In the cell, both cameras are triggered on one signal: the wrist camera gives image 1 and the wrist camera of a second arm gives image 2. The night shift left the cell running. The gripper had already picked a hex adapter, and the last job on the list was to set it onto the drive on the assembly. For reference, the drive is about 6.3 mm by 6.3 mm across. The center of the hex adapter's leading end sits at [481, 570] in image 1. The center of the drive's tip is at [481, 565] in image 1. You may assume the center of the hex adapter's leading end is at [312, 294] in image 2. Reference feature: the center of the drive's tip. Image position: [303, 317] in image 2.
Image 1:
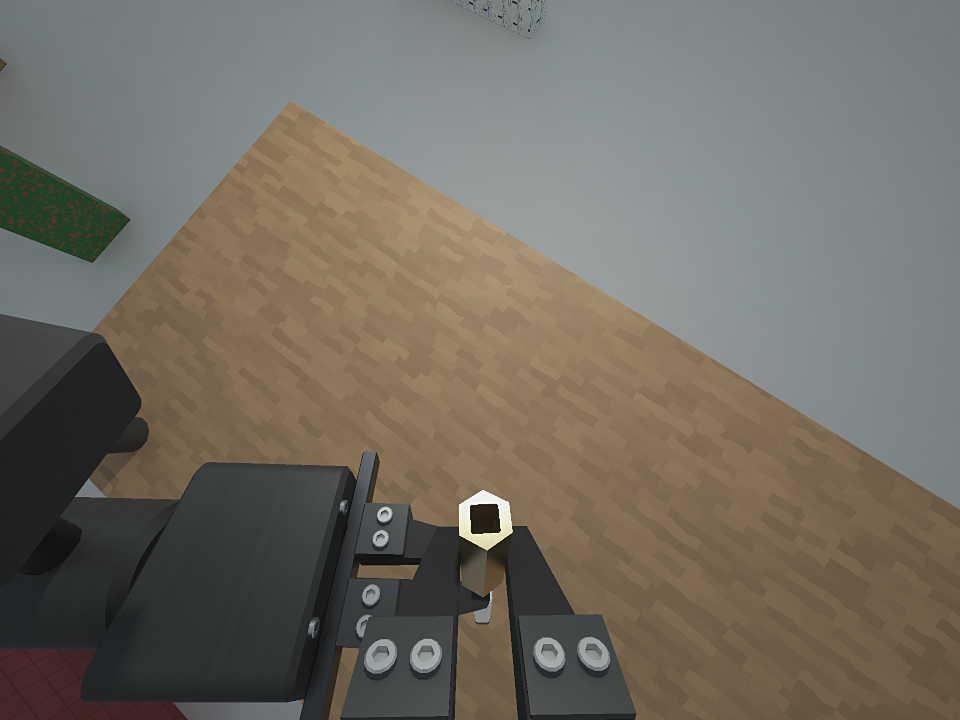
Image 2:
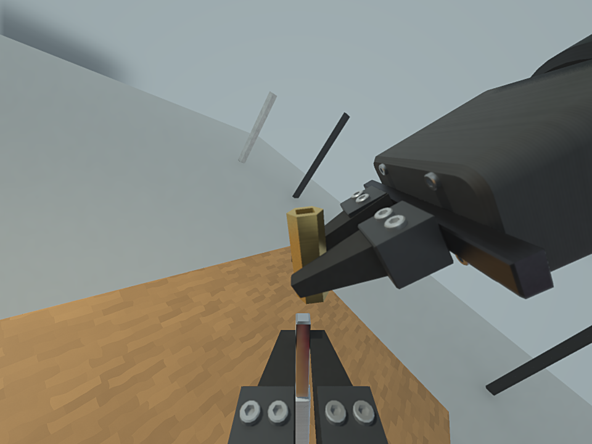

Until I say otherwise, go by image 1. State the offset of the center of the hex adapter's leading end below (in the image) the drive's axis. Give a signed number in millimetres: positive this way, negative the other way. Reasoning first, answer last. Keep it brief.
Leading end at [481, 570], drive at [481, 565]
Gap along the axis ≈ 12.2 mm
Pushed straight on, it lands at [481, 578]
Its miss has a component of 13.7 px down in the image
Scale that way ≈ 3.51 px/mm
Offset = 13.7 / 3.51 = 3.9 mm
=> 3.9

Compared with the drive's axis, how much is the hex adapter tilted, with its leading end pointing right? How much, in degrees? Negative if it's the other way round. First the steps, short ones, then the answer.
Leading end at [481, 570]
30 mm back along its center line: [484, 529]
If it were straight, that would be at [481, 543]
The difference has a component of 3.3 px right
At about 4.22 px/mm, that's 3.3 / 4.22 = 0.8 mm
Its tail end leans asin(0.8 / 30) = 2° that way, so its leading end points left
=> -2

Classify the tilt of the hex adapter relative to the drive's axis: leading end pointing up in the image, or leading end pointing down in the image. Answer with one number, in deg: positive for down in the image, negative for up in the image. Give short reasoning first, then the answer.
Leading end at [481, 570]
30 mm back along its center line: [484, 529]
If it were straight, that would be at [481, 543]
The difference has a component of 14.5 px up in the image
At about 4.56 px/mm, that's 14.5 / 4.56 = 3.2 mm
Its tail end leans asin(3.2 / 30) = 6° that way, so its leading end points down in the image
=> 6
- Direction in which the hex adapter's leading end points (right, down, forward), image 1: [-0.02, 0.74, 0.68]
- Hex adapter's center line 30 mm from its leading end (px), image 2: [306, 226]
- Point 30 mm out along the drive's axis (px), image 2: [304, 256]
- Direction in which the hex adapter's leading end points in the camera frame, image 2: [0.11, 0.94, 0.32]
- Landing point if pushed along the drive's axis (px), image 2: [312, 317]
